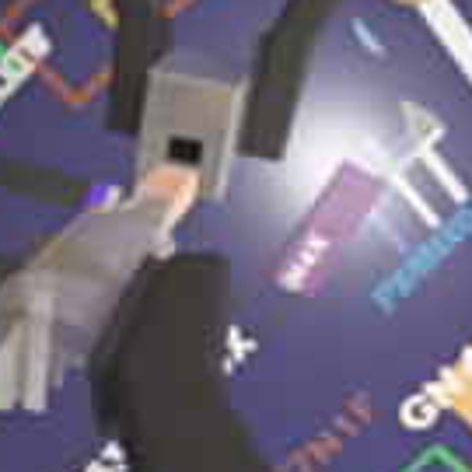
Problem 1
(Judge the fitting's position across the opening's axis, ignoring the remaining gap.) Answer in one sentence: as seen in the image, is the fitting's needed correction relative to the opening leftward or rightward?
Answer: Its needed correction is leftward.
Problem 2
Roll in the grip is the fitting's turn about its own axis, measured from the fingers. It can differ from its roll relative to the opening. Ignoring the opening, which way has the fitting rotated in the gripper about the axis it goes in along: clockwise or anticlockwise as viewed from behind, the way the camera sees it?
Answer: clockwise
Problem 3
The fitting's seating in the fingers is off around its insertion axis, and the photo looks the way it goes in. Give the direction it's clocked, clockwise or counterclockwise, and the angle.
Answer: clockwise, 12°
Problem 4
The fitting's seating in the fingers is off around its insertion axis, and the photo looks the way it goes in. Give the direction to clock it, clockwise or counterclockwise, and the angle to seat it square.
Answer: counterclockwise, 12°
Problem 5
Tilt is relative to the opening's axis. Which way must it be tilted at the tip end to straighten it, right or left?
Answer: left
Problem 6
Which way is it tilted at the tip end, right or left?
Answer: right
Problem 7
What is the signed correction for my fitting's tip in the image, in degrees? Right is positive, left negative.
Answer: -4°
